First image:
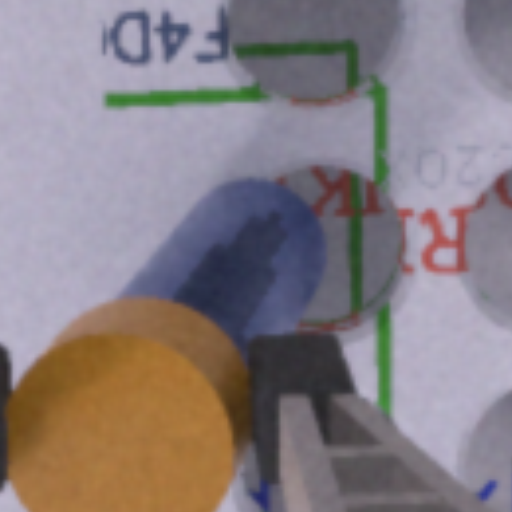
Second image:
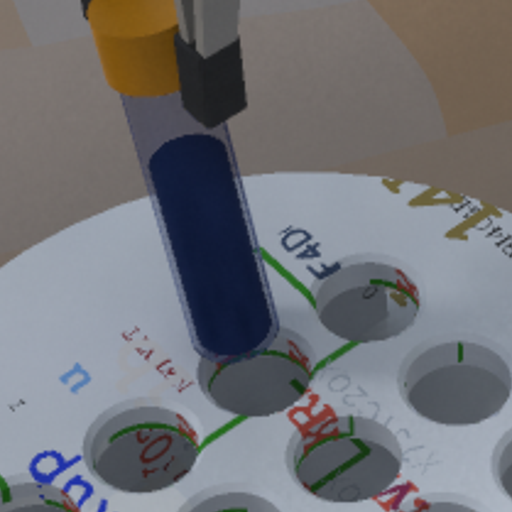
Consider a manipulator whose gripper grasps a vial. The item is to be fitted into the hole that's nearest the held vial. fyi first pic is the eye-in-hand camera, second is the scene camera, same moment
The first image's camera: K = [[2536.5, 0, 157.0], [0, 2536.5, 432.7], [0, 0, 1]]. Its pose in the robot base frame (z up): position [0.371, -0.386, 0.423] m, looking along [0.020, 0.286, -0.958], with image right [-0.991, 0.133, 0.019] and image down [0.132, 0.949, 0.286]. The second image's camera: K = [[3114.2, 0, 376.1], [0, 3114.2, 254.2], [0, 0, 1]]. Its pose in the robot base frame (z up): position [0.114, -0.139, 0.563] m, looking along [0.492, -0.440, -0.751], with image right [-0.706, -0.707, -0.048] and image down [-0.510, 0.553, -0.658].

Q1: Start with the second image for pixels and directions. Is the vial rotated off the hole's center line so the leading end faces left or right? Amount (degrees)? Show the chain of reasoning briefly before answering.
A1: Leading end at (236, 336)
50 mm back along its center line: (167, 84)
If it were straight, that would be at (208, 117)
The difference has a component of 37.8 px left
At about 6.83 px/mm, that's 37.8 / 6.83 = 5.5 mm
Its tail end leans asin(5.5 / 50) = 6° that way, so its leading end points right
Answer: Right, 6°
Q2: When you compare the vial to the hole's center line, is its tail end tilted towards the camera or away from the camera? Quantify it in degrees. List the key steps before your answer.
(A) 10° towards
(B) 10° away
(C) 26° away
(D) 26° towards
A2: Leading end at (236, 336)
50 mm back along its center line: (167, 84)
If it were straight, that would be at (208, 117)
The difference has a component of 42.8 px away from the camera
At about 4.87 px/mm, that's 42.8 / 4.87 = 8.8 mm
Its tail end leans asin(8.8 / 50) = 10° that way, so its leading end points towards the camera
Answer: B
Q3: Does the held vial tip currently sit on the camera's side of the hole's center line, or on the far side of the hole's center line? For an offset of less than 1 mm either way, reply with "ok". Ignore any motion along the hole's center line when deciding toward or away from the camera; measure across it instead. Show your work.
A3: The second image: leading end at (236, 336), hole at (257, 369)
The first image: leading end at (254, 249), hole at (321, 253)
Let g be the gap along the axis, d the offset away from the second image's camera, and s the offset to the right in the second image
s ≈ -2.6 mm
In the second image it looks 5.6 mm out along the axis: 0.63 g + 0.77 d = 5.6
In the first image it looks -2.7 mm out along the axis: 0.23 g - 0.76 d - 0.61 s = -2.7
Solving: g = 1.5 mm, d = 6.1 mm
Answer: Far side
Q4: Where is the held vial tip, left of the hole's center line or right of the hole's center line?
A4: Left
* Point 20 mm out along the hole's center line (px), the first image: (340, 302)
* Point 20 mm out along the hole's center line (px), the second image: (247, 286)
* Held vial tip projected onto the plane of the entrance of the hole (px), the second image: (237, 342)
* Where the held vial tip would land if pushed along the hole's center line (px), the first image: (253, 245)
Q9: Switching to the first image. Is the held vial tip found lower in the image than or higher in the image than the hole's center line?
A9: Higher
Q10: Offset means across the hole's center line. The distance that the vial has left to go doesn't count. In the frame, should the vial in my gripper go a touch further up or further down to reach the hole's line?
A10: down
